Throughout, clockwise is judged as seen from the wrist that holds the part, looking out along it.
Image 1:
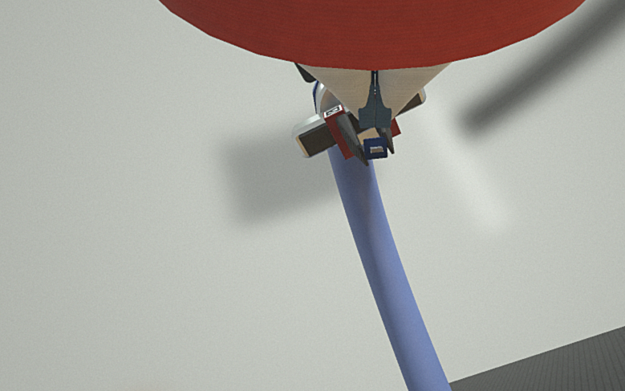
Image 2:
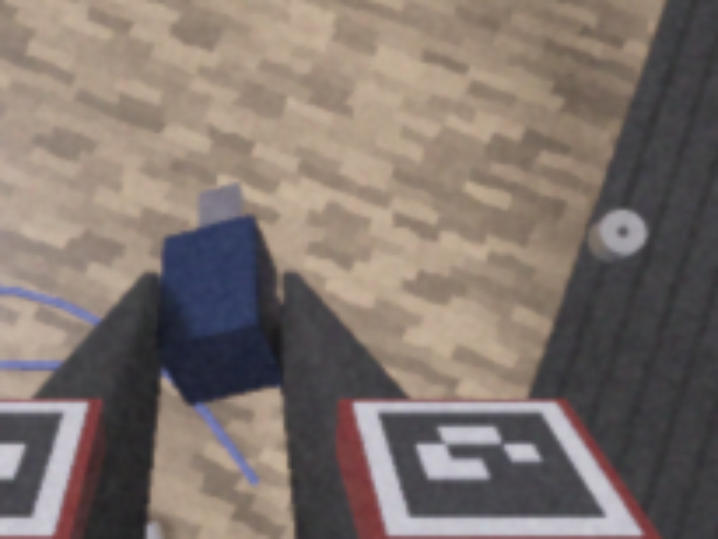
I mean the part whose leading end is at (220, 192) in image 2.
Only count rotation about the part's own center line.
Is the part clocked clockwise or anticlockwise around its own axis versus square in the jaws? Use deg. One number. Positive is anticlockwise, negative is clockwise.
19
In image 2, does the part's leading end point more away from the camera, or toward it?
Away
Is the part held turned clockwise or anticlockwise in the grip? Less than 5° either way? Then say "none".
Anticlockwise
